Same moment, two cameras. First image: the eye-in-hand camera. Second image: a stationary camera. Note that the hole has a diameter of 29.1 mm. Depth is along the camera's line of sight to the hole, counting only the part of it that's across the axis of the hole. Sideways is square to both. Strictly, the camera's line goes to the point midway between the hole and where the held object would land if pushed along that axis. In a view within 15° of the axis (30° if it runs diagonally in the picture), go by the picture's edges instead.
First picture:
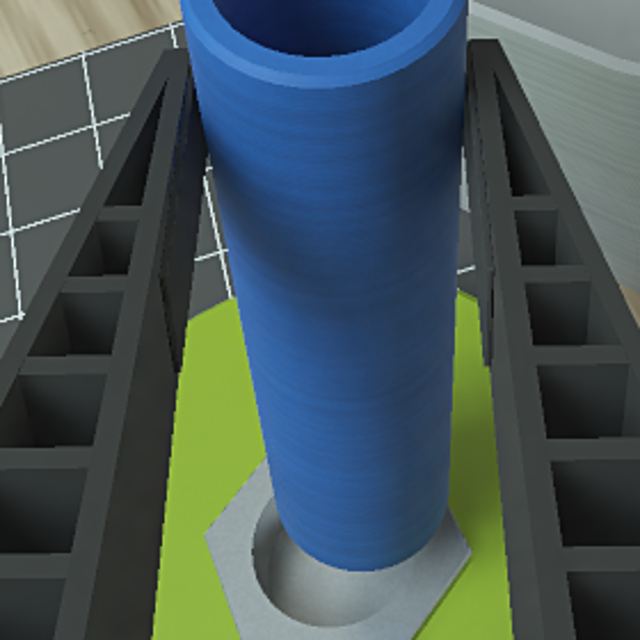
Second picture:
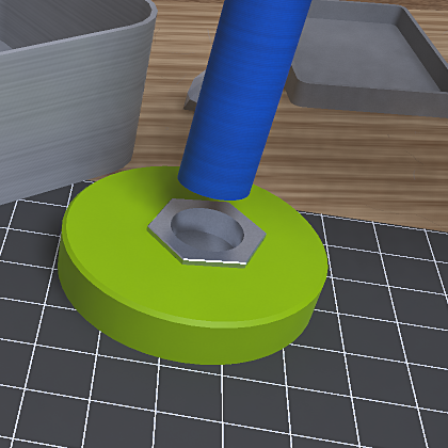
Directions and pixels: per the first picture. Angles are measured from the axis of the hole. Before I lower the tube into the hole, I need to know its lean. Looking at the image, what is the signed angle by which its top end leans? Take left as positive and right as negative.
-8°

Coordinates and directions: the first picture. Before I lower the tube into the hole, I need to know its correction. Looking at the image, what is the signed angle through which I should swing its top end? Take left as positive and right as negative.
8°

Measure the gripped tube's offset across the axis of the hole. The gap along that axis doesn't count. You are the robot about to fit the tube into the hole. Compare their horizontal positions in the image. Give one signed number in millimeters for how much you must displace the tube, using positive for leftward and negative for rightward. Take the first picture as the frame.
+8.3 mm

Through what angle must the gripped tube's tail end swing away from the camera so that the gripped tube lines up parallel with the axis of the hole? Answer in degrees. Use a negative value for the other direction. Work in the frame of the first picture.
5
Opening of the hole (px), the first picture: (333, 542)
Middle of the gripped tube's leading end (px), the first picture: (361, 486)
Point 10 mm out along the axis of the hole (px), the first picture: (321, 519)
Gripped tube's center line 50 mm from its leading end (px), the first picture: (350, 341)
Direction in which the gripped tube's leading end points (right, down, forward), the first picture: [0.06, 0.60, 0.80]
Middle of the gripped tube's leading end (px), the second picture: (213, 183)
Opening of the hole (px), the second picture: (207, 229)
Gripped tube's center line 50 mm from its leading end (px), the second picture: (250, 56)
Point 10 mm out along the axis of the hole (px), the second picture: (212, 208)
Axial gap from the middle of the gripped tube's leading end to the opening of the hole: 15.7 mm
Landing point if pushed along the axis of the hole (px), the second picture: (205, 216)
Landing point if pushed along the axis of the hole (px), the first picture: (379, 523)
